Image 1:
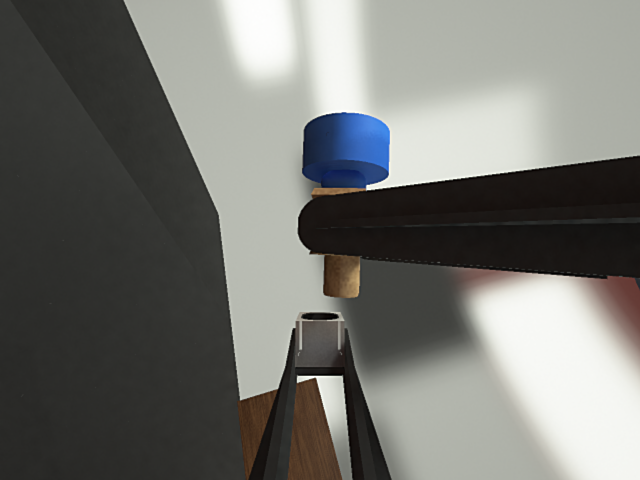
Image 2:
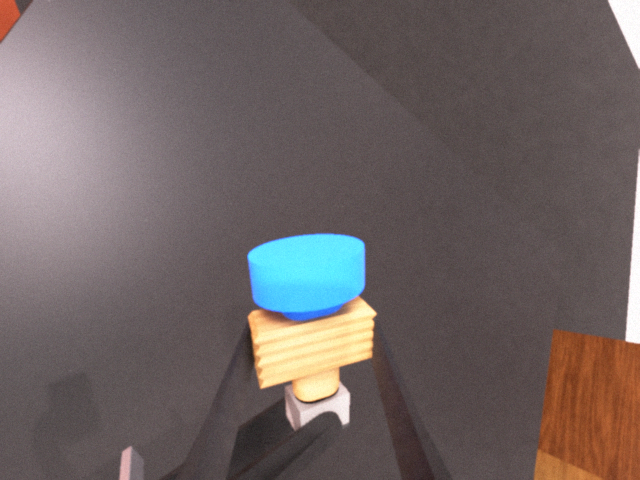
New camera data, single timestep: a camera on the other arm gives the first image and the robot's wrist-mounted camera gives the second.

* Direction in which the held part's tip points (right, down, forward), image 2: [0.05, 0.95, 0.31]
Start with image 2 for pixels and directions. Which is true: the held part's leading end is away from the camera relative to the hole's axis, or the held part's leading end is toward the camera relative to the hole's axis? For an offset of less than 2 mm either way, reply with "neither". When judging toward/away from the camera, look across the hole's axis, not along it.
Toward
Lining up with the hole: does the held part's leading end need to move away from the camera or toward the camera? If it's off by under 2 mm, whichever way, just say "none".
Away
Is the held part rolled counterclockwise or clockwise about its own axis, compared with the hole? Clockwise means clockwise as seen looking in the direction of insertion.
Clockwise
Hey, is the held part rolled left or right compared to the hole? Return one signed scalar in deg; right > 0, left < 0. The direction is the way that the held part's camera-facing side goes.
-8.5
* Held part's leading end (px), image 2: x=316, y=387
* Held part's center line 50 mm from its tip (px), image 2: x=310, y=301
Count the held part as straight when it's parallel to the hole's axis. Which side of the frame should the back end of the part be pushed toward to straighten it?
Right
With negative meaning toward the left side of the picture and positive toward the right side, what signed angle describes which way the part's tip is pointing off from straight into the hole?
+1.9°
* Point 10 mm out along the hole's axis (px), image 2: x=316, y=374
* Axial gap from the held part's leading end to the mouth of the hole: 11.0 mm
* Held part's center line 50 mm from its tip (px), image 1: x=344, y=190
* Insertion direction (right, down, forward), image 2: [0.02, 0.97, 0.25]
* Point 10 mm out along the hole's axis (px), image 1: x=319, y=295
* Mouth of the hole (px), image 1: x=319, y=316
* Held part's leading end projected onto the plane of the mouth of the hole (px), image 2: x=316, y=404
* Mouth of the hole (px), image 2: x=316, y=389
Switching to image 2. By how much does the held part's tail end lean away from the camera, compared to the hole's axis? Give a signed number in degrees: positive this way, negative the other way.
-3.2
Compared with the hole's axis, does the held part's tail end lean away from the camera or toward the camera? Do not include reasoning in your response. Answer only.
Toward
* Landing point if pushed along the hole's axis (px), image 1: x=341, y=317
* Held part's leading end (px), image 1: x=341, y=294
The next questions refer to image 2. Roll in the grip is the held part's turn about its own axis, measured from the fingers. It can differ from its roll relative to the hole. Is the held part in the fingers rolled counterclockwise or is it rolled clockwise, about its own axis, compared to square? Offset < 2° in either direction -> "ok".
Counterclockwise
